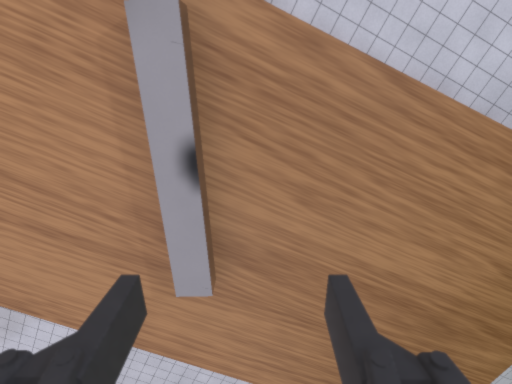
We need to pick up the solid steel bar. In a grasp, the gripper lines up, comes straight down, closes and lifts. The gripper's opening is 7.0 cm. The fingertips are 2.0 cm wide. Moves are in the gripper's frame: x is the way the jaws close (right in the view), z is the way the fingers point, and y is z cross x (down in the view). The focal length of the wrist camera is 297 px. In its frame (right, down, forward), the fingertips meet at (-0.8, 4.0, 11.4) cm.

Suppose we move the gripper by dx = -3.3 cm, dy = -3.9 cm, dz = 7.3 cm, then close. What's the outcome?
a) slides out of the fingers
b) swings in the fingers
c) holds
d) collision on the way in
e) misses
c
